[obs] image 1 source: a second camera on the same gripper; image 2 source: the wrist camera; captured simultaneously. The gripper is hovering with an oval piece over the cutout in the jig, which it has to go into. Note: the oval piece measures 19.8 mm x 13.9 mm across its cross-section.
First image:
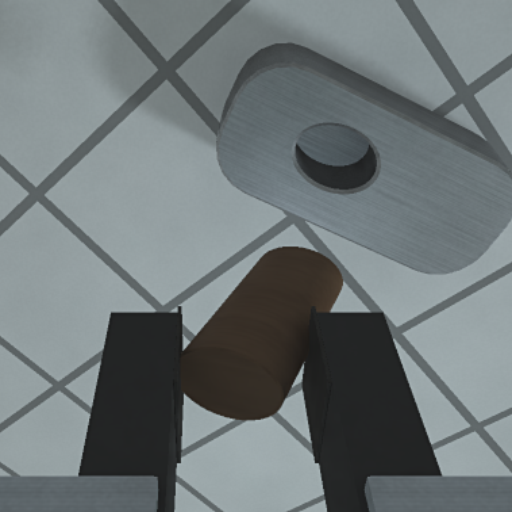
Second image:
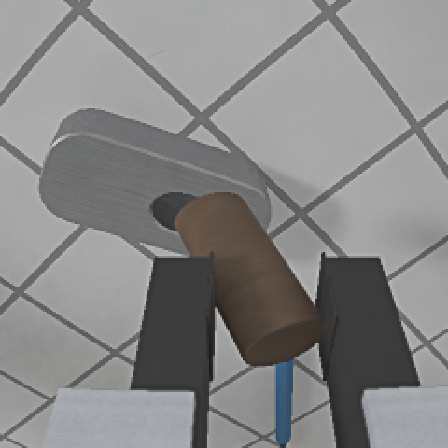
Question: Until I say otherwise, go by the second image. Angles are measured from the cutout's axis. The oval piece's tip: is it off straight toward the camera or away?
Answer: Toward, by 6°.

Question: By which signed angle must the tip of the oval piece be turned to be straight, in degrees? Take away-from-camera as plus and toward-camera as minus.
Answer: +6°

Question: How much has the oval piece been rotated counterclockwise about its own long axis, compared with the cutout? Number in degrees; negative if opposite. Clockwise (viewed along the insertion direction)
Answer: +24

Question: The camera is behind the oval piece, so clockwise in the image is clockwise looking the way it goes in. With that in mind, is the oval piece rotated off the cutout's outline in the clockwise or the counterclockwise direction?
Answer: It's rotated off in the counterclockwise direction.

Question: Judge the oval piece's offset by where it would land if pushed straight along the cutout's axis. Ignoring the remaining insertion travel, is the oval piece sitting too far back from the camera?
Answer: No.

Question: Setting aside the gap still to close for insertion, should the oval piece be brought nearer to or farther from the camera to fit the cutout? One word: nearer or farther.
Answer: farther

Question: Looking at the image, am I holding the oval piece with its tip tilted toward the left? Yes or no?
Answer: Yes

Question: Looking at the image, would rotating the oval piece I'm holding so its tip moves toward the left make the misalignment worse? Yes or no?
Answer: Yes

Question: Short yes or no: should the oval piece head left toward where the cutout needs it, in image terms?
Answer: Yes

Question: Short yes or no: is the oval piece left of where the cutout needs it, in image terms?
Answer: No
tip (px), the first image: (299, 275)
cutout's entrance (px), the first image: (336, 159)
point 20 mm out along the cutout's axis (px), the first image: (343, 195)
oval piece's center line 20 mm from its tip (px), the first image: (272, 316)
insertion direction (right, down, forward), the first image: [0.08, -0.59, 0.80]
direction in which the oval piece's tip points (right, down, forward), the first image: [0.38, -0.46, 0.80]
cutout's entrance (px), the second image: (182, 215)
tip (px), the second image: (210, 213)
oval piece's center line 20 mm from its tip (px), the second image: (240, 264)
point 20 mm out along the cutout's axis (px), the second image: (183, 254)
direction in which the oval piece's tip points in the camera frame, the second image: [-0.38, -0.66, 0.64]
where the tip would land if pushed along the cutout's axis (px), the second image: (206, 167)
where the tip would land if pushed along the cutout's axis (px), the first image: (295, 222)

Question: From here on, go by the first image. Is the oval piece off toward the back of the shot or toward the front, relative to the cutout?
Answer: Toward the back

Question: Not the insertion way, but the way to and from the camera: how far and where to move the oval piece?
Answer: 14.8 mm closer to the camera

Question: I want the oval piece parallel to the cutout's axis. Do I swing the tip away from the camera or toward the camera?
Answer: toward

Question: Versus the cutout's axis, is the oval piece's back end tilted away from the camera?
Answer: no
